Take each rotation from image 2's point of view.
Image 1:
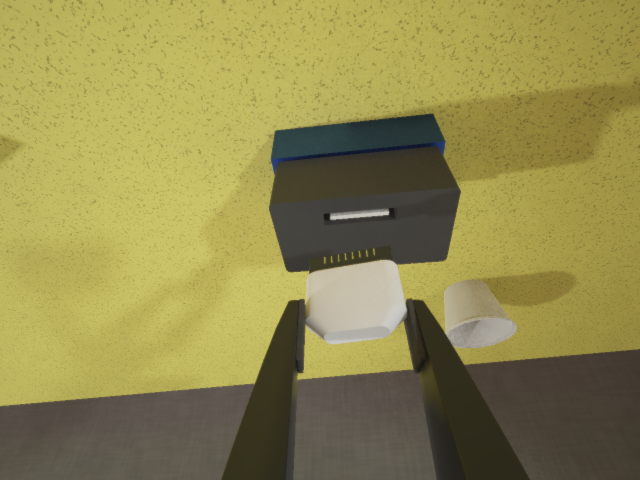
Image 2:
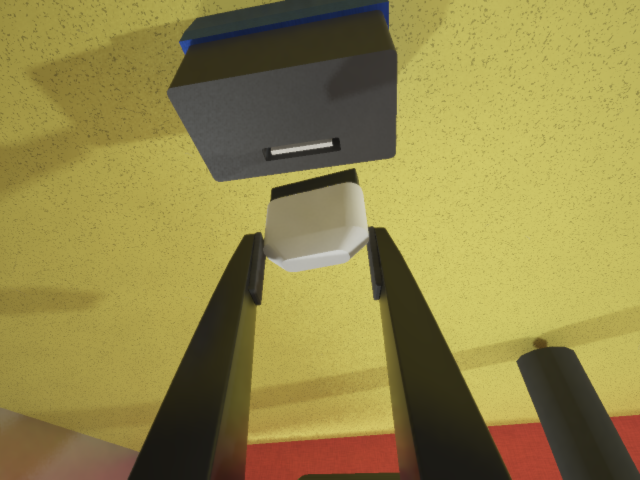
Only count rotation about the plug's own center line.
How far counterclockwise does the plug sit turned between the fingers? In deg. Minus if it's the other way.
14
